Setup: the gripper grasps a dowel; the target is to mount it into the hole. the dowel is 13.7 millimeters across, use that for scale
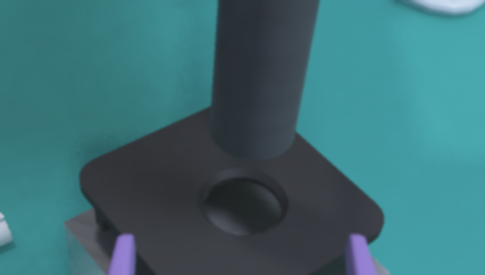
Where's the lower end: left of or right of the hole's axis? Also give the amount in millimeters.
0 mm
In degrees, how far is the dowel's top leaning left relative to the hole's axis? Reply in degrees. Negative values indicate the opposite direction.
0
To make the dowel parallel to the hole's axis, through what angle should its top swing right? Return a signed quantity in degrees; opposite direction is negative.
0
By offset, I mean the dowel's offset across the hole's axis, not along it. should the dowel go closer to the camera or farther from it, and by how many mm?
farther from the camera, 2 mm
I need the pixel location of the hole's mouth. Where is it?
[243, 200]
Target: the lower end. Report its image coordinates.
[251, 133]
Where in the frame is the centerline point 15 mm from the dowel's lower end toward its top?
[261, 55]
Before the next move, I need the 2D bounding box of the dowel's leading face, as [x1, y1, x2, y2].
[213, 108, 289, 160]
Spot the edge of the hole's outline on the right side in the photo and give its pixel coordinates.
[281, 205]
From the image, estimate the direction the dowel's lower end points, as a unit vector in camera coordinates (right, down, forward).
[-0.06, 0.60, 0.80]
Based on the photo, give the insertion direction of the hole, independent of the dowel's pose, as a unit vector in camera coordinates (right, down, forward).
[-0.06, 0.60, 0.80]
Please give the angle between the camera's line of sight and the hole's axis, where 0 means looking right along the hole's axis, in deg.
43
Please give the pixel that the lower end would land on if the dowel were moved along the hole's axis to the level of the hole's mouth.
[242, 209]
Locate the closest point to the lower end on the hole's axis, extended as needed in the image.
[252, 125]
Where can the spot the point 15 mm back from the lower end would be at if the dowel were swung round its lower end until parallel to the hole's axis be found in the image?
[261, 55]
